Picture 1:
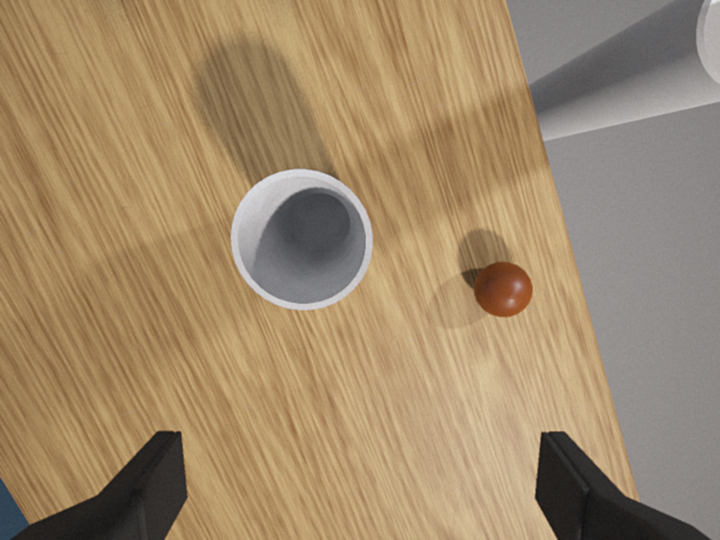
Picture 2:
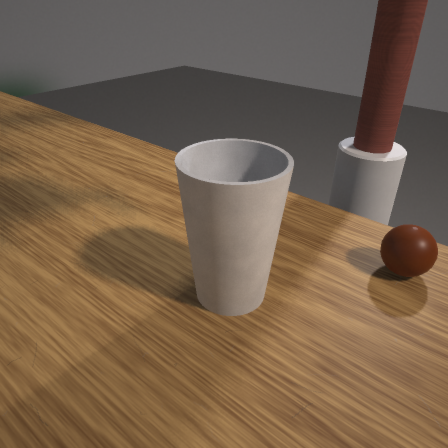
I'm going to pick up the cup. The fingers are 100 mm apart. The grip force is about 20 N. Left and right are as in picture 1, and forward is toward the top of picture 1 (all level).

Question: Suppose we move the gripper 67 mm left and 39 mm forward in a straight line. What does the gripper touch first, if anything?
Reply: Nothing
